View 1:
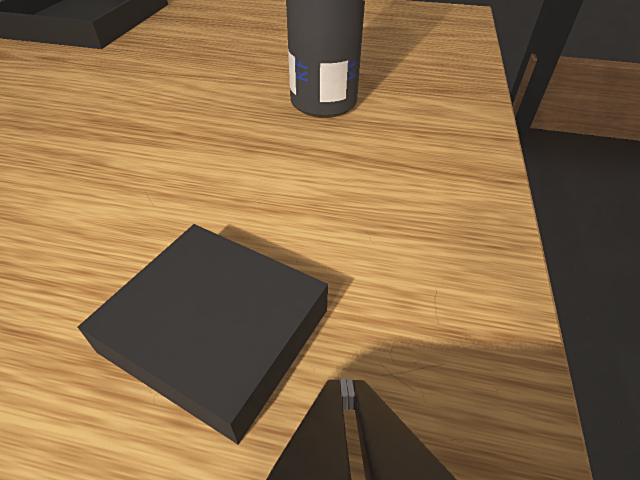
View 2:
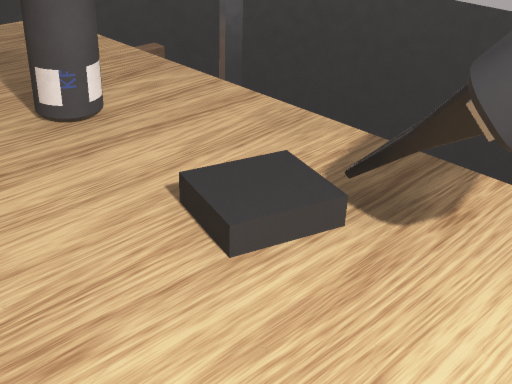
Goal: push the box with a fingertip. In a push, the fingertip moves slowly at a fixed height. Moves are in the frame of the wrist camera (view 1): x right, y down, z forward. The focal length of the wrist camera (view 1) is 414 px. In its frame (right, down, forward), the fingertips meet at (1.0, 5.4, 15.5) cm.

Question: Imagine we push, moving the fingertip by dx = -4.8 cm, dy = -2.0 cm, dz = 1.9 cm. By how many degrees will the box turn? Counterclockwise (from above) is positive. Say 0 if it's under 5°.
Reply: 0

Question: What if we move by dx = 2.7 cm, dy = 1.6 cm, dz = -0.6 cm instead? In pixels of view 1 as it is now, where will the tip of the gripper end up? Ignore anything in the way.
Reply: (422, 436)

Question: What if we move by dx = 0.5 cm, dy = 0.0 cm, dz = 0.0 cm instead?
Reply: (357, 385)
